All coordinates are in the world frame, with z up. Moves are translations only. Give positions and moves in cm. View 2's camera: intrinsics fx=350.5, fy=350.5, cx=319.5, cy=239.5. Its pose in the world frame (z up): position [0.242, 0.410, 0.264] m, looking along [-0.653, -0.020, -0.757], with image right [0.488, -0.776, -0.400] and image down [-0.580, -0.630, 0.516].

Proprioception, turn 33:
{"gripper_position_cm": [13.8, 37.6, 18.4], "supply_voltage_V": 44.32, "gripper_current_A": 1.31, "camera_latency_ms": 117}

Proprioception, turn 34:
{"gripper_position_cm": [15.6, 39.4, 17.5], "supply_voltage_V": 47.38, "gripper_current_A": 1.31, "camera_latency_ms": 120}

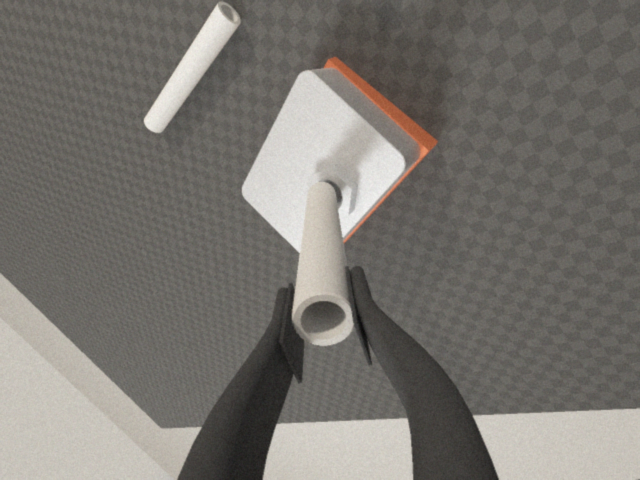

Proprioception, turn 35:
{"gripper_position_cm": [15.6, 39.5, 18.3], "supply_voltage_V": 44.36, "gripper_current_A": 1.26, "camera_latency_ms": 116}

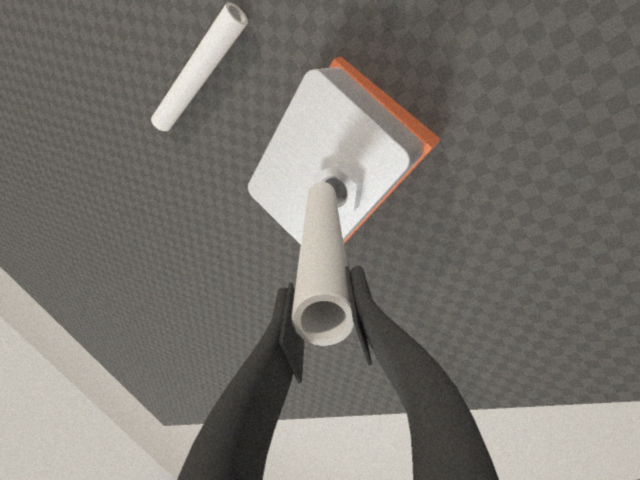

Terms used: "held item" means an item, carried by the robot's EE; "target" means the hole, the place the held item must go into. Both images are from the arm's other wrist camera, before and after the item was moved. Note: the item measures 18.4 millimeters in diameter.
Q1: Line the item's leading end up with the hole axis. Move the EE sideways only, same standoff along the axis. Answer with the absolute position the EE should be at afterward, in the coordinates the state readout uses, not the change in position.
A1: [15.5, 39.3, 18.3]
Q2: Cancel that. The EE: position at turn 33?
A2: [13.8, 37.6, 18.4]
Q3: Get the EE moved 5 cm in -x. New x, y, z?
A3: [10.6, 39.5, 18.3]
